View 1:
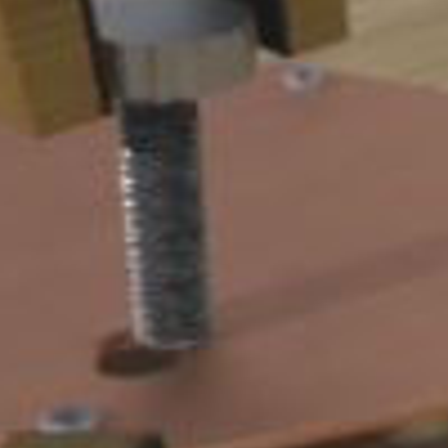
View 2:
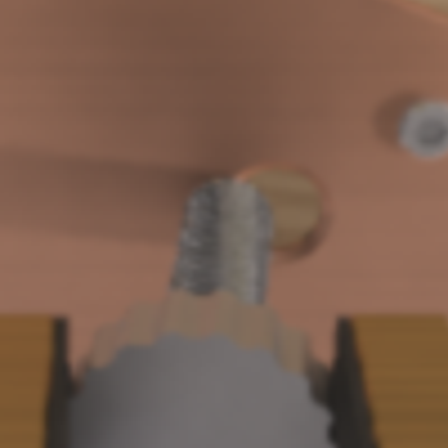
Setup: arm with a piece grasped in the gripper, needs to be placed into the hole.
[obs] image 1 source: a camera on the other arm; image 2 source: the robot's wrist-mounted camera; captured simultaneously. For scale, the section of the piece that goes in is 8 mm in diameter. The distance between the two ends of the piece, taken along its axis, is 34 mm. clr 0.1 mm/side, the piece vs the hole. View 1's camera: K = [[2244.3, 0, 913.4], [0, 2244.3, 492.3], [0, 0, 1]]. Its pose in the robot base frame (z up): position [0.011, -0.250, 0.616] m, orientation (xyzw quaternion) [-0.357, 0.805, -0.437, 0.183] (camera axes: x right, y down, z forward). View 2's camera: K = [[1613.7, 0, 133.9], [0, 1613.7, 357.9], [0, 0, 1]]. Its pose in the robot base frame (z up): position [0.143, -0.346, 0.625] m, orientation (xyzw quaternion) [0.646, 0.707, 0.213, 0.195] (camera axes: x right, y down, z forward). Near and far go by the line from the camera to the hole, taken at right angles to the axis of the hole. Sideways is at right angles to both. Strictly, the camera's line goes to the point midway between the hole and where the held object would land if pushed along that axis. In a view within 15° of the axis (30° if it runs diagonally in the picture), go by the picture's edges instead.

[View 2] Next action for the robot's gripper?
Swing the piece's tail end 6.3° to the right, pivoting on its tip. Shift the piece 4.0 mm to the right and 0.7 mm away from the viewer. Then guide it straight in.
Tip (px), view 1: x=173, y=333
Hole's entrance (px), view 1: x=138, y=352
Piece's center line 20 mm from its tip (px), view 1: x=160, y=149
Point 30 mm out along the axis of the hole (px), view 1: x=83, y=75
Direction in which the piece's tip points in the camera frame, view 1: [-0.10, 0.87, 0.48]
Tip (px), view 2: x=228, y=217
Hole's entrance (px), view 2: x=275, y=215
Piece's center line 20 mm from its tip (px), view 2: x=211, y=341
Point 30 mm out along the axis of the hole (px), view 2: x=305, y=416
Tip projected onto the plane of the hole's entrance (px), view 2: x=227, y=214
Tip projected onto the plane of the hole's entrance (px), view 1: x=174, y=338
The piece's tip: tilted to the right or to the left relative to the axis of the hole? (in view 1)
Left
